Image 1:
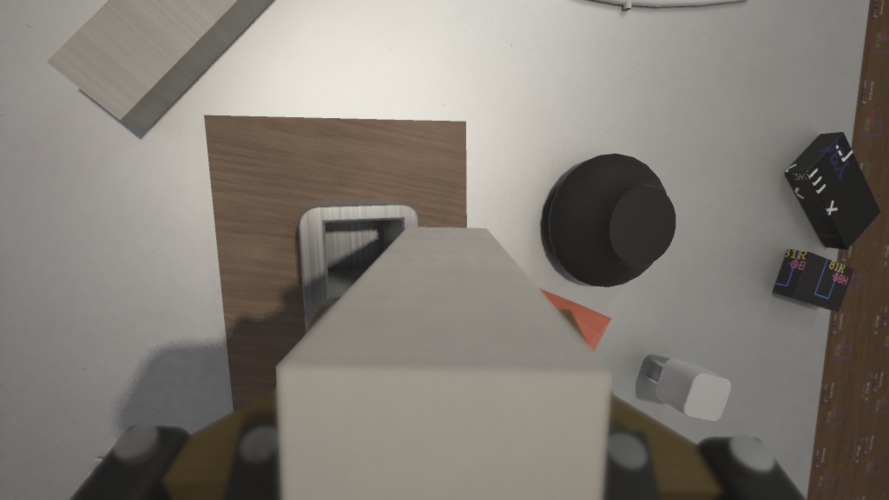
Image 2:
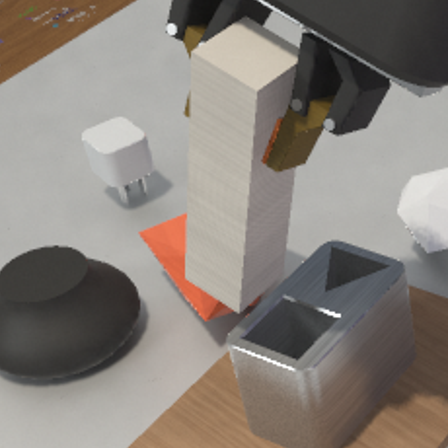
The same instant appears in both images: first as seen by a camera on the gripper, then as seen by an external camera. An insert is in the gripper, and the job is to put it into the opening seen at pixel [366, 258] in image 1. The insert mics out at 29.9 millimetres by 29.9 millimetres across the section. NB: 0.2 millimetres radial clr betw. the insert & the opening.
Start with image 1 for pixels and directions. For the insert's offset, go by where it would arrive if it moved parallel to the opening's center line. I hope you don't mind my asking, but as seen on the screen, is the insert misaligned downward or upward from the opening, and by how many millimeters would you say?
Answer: Downward, 1.5 mm
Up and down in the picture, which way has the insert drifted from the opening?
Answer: Down
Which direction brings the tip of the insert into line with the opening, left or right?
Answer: Left
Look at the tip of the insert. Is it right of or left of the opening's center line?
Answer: Right
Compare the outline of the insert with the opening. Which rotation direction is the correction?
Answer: Counterclockwise
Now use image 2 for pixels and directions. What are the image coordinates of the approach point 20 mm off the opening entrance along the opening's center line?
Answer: [283, 292]
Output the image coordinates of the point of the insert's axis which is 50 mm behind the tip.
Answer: [240, 198]
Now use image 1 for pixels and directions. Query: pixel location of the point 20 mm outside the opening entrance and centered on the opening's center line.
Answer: [372, 268]
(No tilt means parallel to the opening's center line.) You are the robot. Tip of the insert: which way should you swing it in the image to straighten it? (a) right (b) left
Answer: b
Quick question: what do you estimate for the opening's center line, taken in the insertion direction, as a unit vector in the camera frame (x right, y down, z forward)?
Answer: [-0.28, -0.15, 0.95]
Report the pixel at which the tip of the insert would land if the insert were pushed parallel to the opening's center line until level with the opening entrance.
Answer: [435, 258]
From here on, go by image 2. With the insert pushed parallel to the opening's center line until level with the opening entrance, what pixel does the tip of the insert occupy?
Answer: [241, 304]
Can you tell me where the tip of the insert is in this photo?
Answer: [234, 276]
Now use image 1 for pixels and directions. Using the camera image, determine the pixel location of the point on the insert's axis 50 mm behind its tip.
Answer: [445, 300]
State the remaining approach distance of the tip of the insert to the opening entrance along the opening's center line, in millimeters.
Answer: 16.8 mm
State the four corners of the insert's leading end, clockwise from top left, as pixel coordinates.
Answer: [407, 226], [486, 228], [484, 304], [407, 303]
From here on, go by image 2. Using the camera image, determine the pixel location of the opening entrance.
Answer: [290, 326]
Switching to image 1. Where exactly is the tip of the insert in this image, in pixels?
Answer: [446, 266]
